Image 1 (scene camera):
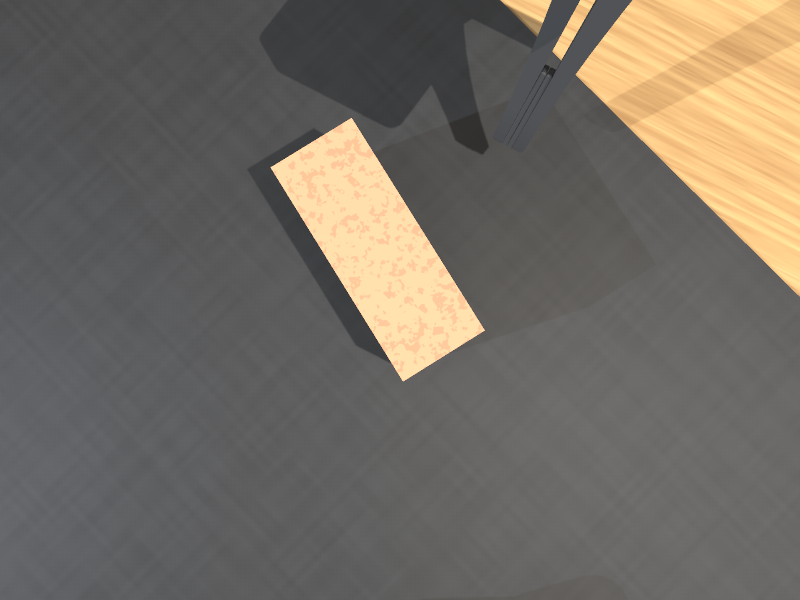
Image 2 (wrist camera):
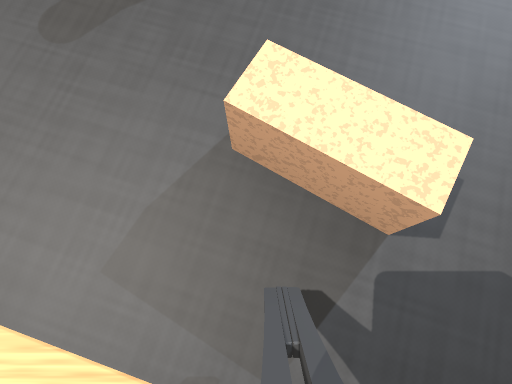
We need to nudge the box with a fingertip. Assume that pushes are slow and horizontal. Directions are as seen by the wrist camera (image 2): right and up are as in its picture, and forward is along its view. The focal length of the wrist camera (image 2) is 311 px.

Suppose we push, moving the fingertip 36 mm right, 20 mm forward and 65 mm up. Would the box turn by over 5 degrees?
Yes.
